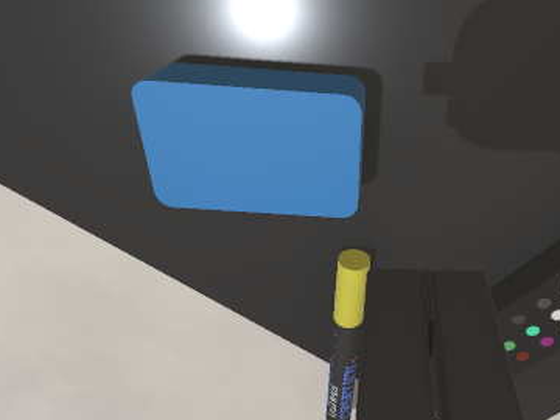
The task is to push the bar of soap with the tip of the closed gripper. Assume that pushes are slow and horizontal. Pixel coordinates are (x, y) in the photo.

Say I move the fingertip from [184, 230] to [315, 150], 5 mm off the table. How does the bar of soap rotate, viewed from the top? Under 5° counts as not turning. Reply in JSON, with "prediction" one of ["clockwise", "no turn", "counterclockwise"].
{"prediction": "counterclockwise"}
